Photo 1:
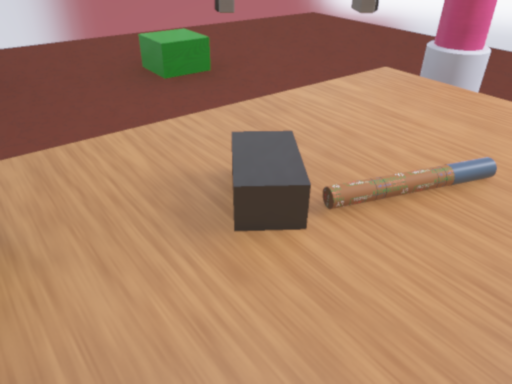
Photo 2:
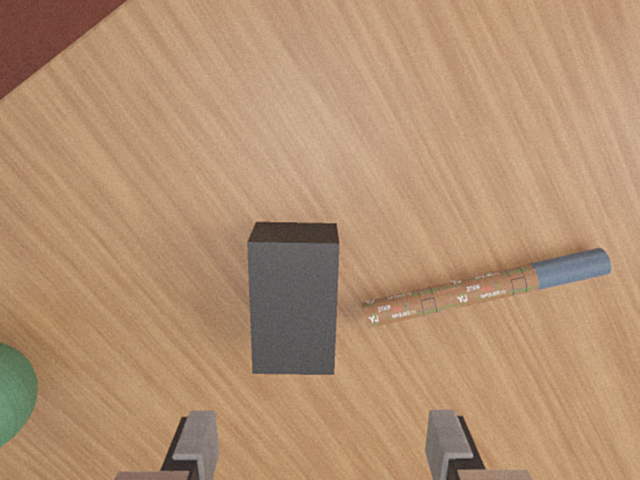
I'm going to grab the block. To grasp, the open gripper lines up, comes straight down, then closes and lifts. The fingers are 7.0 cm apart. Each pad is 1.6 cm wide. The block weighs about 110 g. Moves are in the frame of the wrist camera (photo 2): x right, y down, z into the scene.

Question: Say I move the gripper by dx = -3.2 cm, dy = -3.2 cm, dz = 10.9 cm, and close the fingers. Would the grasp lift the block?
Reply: No

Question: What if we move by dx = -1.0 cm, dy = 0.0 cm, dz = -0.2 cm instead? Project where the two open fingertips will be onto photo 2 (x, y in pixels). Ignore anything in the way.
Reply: (186, 434) and (397, 434)

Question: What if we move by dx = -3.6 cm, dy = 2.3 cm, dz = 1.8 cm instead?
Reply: (133, 470) and (319, 470)

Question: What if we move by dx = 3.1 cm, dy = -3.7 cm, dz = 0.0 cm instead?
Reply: (311, 321) and (519, 320)

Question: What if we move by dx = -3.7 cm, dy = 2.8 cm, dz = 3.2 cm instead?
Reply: (144, 465) and (316, 464)

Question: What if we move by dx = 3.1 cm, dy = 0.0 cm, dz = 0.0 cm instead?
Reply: (311, 431) and (519, 430)
